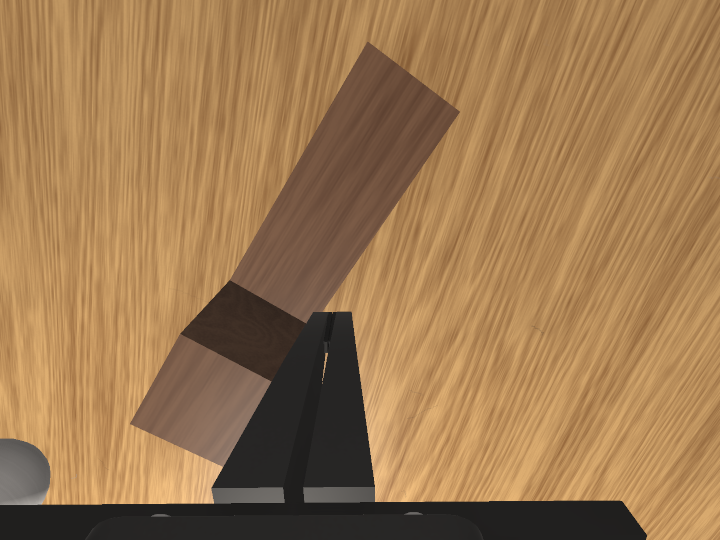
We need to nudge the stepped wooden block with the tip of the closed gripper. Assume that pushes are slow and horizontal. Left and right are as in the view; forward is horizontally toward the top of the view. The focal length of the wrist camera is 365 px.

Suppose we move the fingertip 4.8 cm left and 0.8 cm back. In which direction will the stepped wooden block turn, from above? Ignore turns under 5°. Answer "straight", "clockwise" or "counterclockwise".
straight

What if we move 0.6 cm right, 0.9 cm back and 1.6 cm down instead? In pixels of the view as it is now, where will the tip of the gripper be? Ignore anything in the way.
(350, 319)

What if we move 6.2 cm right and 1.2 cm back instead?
(495, 344)
